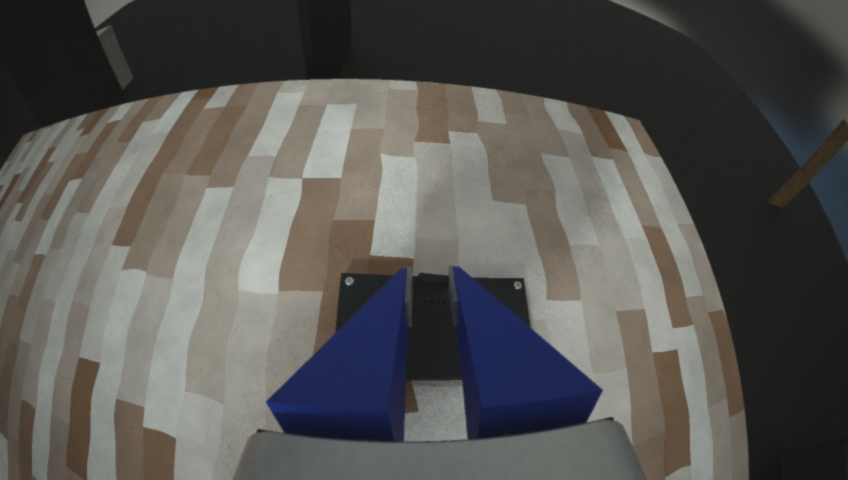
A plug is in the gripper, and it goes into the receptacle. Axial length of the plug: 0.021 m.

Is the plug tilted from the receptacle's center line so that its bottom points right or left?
left
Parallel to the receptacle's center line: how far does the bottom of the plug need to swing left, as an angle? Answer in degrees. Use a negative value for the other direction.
-11
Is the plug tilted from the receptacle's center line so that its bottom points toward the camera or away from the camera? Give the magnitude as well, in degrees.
toward, 4 degrees
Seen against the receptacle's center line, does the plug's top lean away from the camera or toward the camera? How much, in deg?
away, 4 degrees
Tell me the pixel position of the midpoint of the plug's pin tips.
(422, 293)
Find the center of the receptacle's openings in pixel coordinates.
(435, 301)
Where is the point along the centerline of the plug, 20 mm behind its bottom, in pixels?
(434, 279)
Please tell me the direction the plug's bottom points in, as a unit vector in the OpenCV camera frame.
[-0.29, 0.50, 0.82]
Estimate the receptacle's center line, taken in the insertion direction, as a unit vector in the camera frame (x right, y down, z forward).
[-0.10, 0.51, 0.85]
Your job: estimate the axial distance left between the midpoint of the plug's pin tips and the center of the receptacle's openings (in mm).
7.1 mm
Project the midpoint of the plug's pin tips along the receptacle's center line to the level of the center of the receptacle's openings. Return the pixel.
(421, 298)
